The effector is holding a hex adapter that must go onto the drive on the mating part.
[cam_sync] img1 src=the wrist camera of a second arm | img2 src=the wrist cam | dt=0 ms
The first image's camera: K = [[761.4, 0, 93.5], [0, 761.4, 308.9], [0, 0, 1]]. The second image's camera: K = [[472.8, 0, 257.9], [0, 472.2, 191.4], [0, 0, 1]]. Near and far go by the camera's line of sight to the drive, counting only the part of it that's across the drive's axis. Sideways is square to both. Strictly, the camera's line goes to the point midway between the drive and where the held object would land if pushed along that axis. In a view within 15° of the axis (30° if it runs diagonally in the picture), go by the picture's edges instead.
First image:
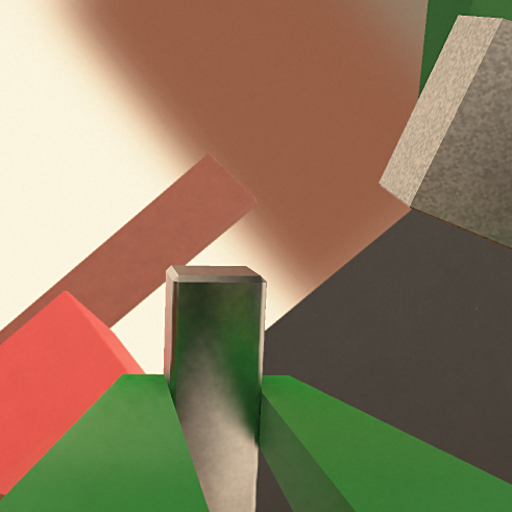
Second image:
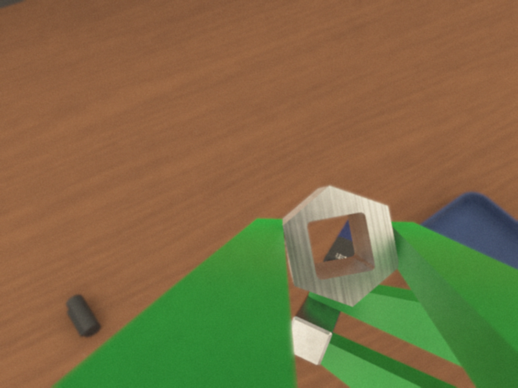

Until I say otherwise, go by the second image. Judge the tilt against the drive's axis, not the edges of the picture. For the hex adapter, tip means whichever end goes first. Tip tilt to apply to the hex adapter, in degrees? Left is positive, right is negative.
-10°
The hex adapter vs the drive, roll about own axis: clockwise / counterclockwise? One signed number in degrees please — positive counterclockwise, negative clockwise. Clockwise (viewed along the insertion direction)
31
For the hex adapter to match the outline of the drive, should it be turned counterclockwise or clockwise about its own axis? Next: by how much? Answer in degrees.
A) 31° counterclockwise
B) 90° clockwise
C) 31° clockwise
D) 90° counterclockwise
C
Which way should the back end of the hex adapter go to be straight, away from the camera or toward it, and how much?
Away from the camera, 19 degrees.
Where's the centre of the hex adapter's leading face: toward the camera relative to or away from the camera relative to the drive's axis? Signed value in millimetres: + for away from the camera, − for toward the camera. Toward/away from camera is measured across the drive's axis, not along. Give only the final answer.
-36.2
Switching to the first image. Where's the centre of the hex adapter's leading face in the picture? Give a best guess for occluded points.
[467, 220]
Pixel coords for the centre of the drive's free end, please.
[214, 270]
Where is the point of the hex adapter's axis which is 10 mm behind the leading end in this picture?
[501, 155]
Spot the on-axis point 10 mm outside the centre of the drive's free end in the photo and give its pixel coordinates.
[216, 198]
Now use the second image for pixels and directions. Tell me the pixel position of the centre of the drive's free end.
[306, 342]
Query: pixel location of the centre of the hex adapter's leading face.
[327, 236]
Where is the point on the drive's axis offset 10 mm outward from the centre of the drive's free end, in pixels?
[298, 359]
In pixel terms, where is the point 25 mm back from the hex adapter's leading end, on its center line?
[340, 245]
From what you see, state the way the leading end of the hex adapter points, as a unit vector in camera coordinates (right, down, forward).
[0.03, 0.02, 1.00]
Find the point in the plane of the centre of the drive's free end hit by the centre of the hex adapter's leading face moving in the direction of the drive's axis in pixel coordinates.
[331, 230]
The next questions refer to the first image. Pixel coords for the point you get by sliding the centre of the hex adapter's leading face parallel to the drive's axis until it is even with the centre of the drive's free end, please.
[462, 269]
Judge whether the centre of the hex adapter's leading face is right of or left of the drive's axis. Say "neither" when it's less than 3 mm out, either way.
right
